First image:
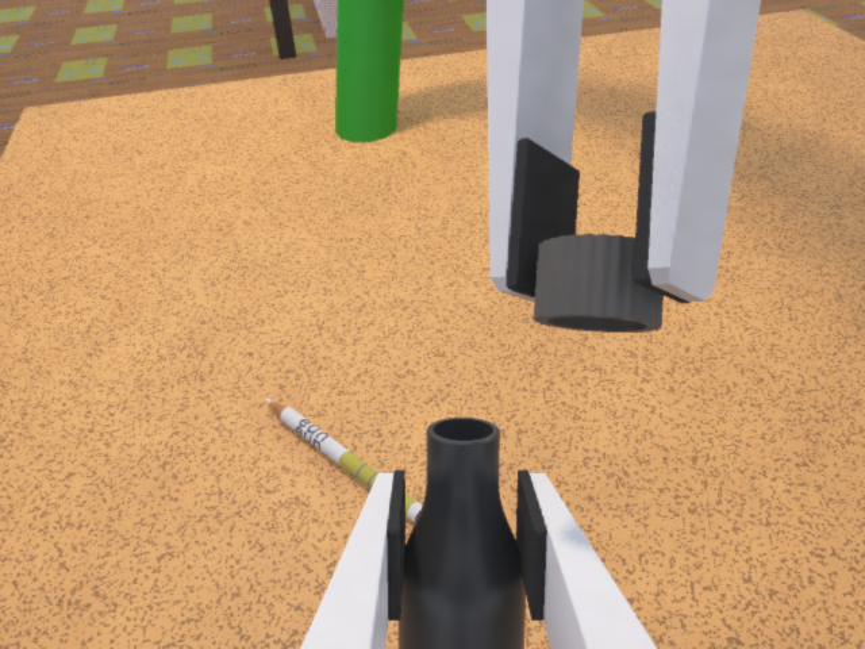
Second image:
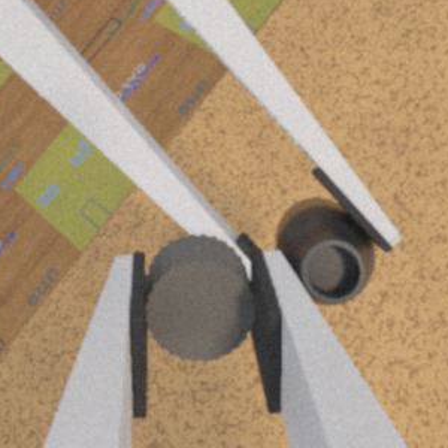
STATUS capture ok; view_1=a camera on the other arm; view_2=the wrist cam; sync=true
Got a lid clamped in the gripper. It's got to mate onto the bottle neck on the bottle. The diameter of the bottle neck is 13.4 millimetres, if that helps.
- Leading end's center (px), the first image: (596, 324)
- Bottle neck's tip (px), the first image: (463, 429)
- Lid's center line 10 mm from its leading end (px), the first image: (600, 258)
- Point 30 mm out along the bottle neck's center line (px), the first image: (464, 264)
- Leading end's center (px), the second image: (197, 281)
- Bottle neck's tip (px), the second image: (333, 271)
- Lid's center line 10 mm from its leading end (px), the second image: (200, 308)
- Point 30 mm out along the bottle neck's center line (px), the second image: (345, 296)
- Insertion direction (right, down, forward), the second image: [0.13, 0.09, 0.99]
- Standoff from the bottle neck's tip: 23.4 mm
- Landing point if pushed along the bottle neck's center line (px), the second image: (208, 264)
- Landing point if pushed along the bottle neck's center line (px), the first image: (588, 471)
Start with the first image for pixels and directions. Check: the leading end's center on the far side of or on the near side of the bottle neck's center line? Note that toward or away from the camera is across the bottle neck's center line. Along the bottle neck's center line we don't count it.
Near side
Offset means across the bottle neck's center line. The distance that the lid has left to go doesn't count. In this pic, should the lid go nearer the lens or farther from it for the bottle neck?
Farther
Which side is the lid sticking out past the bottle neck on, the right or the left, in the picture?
right
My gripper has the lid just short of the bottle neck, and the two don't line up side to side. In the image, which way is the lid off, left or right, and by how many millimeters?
Right, 21.0 mm
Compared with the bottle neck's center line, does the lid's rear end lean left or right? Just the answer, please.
Right
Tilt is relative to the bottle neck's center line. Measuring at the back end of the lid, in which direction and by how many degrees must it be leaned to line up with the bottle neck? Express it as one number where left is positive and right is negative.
+3°
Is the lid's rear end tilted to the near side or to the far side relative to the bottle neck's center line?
Far side
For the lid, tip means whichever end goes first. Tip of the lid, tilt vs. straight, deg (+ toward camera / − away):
20°
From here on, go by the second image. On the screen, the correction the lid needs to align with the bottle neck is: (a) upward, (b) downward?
(b) downward
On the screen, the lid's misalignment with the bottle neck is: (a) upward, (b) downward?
(a) upward
